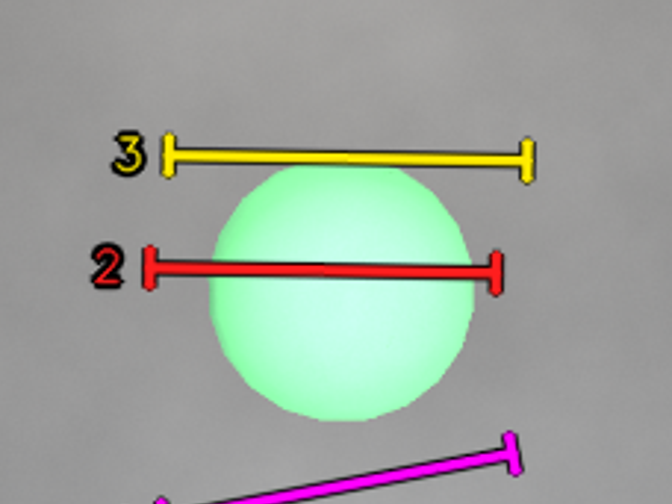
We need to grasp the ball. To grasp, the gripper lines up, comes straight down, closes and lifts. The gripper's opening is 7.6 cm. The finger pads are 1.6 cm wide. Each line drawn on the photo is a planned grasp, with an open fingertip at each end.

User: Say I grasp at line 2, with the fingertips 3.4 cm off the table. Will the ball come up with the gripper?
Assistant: Yes
